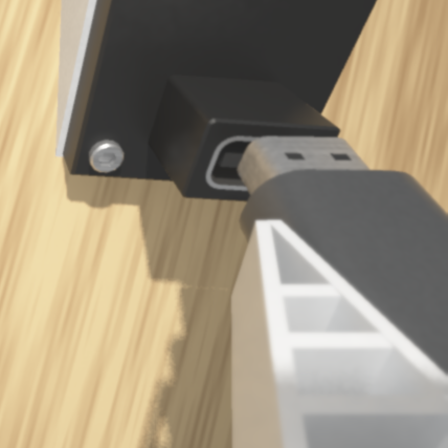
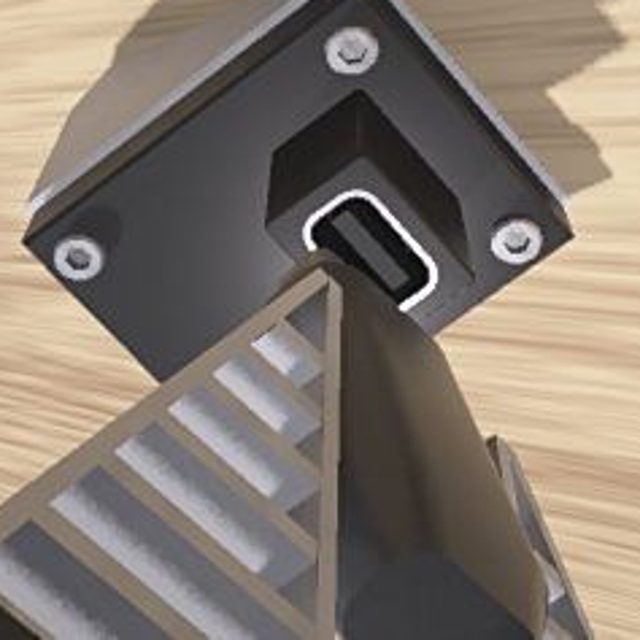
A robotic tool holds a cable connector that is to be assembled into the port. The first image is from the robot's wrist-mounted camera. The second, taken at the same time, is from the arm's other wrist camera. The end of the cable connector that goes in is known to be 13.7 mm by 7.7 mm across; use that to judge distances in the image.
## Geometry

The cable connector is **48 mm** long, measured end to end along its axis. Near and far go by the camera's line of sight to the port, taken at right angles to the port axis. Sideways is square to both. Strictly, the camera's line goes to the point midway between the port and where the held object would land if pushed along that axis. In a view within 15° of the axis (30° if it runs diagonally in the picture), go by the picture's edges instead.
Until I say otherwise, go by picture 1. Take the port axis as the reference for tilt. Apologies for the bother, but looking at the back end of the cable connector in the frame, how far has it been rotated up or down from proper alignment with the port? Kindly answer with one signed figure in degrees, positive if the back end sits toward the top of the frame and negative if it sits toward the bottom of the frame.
-8°
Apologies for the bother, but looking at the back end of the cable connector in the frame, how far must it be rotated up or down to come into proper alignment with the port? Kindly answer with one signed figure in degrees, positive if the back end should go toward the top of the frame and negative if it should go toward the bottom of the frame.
+8°
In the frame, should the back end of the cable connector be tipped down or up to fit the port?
up
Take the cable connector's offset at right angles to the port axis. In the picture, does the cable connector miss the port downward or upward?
It misses upward in the picture.
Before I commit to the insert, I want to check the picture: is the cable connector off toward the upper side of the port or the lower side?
It's off toward the upper side in the picture.
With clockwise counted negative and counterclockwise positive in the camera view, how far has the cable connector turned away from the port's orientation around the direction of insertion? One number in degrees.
+4°
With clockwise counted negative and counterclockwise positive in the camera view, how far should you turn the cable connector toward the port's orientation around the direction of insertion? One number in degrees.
-4°
